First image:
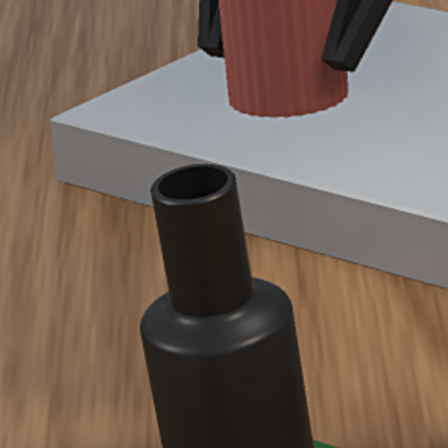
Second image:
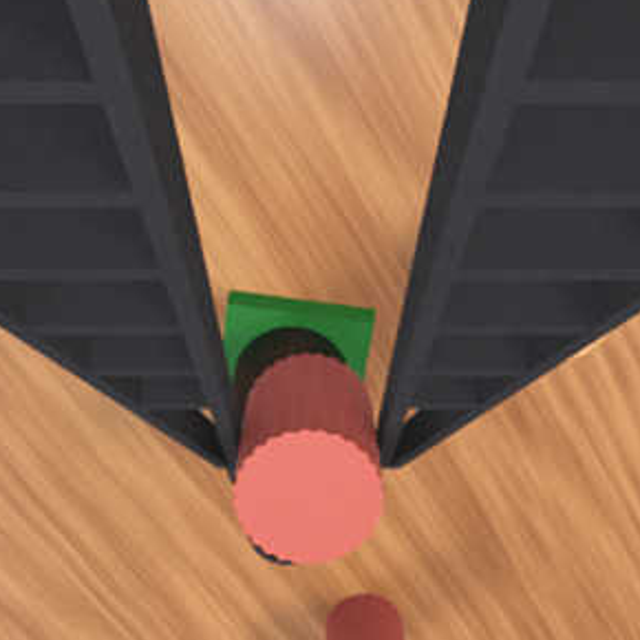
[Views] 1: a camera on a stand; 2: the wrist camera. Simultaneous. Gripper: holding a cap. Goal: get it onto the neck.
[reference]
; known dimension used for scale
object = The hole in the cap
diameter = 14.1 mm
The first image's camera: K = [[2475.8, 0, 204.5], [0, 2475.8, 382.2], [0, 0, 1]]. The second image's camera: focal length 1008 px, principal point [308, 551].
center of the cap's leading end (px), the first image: [288, 96]
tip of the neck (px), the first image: [192, 183]
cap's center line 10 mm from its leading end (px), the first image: [283, 32]
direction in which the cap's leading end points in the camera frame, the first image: [0.09, 0.90, 0.43]
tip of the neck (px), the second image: [287, 534]
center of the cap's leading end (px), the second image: [309, 414]
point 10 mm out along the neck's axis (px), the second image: [286, 574]
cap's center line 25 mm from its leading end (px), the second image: [308, 496]
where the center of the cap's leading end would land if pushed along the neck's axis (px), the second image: [309, 404]
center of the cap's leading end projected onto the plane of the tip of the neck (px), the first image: [291, 114]
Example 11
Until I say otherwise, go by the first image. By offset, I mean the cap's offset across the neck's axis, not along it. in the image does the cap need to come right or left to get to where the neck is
left
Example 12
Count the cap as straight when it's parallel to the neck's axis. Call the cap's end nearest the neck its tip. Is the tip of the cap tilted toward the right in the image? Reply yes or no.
no
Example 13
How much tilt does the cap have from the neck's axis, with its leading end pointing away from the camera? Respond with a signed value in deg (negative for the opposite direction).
-6
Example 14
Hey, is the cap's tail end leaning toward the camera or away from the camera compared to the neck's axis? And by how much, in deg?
away, 6 degrees
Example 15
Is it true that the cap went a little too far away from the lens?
Yes
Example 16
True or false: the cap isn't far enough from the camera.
False
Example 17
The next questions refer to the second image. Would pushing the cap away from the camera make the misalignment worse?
No
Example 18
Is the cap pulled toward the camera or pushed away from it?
pulled
